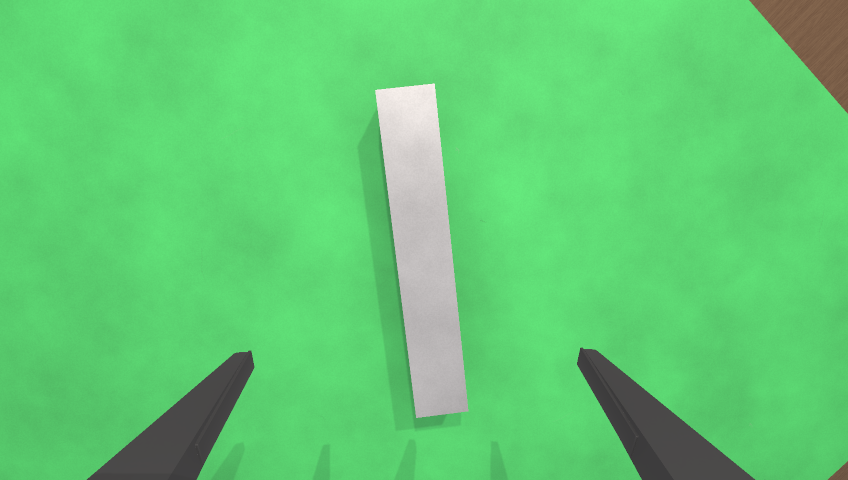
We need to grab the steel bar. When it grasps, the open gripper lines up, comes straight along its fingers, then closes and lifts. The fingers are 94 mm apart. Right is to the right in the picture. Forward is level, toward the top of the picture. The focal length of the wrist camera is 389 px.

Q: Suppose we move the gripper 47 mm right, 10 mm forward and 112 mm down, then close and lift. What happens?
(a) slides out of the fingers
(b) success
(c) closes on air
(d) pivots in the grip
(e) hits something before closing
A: e

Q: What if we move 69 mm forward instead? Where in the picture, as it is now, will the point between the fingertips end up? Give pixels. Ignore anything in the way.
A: [417, 111]

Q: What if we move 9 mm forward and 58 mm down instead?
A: [415, 278]

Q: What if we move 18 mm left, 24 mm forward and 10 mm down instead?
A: [357, 267]

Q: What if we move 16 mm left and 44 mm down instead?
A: [375, 309]

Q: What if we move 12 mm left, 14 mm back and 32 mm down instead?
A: [383, 354]

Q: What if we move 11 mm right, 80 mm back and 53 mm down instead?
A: [440, 471]

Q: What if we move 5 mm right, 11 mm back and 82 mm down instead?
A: [423, 305]
